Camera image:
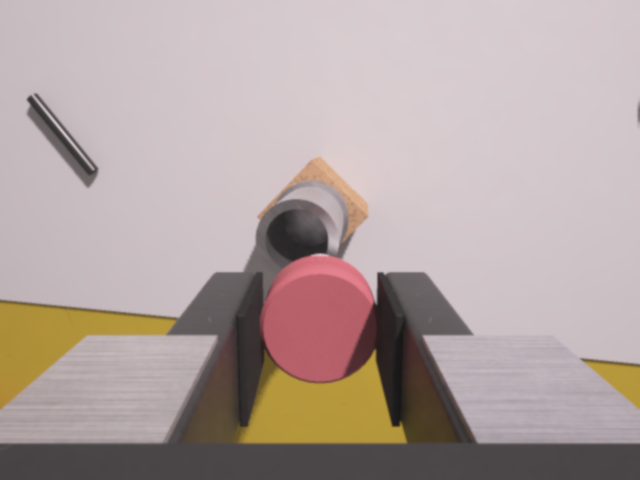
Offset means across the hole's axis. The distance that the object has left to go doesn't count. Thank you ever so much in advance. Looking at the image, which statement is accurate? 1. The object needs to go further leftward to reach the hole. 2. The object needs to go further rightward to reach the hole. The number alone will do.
1

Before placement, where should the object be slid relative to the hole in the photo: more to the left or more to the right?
It should be slid more to the left.

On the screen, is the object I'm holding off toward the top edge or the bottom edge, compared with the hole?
bottom

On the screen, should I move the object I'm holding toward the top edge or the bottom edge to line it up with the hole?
top

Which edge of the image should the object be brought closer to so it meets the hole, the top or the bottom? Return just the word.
top

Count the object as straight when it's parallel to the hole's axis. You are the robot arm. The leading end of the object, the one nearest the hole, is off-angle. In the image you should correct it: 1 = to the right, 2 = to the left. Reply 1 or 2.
1

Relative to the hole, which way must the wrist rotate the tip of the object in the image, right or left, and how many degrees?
Right, 4.4 degrees

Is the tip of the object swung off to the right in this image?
No.
